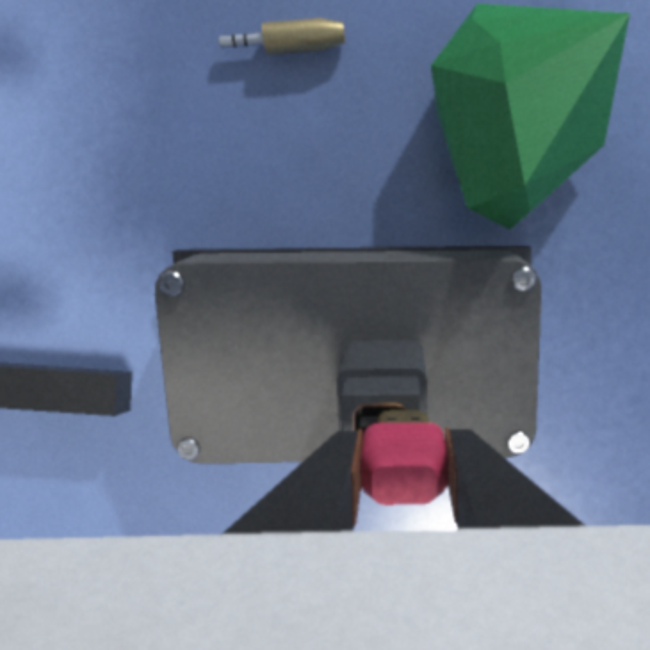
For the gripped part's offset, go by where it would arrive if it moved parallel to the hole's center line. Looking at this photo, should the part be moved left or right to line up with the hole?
It should be moved left.
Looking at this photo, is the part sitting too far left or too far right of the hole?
It's sitting too far right.
